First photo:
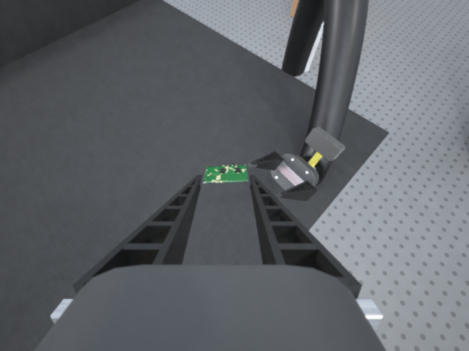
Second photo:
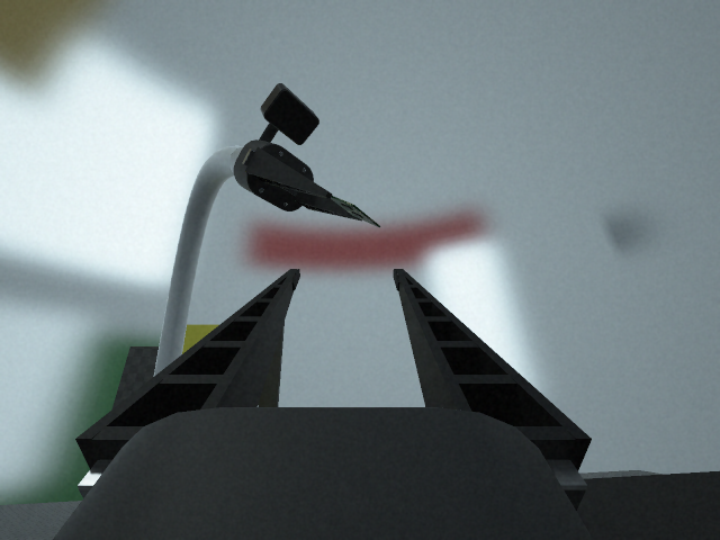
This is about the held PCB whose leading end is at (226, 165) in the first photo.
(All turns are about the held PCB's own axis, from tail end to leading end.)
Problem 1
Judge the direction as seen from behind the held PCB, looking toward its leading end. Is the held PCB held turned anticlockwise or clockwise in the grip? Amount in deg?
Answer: Anticlockwise, 3°

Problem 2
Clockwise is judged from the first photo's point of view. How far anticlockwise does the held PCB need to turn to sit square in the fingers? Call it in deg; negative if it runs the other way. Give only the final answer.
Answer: -3

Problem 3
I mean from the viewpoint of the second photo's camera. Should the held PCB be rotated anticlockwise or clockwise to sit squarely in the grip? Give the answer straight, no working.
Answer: Anticlockwise

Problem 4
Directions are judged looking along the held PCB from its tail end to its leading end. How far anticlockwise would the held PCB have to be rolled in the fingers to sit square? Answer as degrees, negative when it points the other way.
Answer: -3
